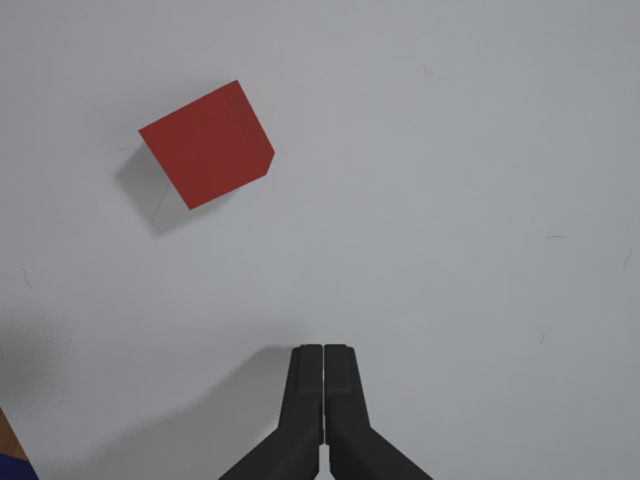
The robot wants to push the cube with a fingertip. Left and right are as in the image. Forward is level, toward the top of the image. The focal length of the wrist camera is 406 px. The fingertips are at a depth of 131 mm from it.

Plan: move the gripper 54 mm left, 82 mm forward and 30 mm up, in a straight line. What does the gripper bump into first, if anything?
Nothing

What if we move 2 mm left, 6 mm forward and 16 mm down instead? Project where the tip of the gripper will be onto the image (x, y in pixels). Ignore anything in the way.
(316, 324)

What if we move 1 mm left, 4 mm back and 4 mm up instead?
(318, 389)

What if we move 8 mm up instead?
(323, 389)
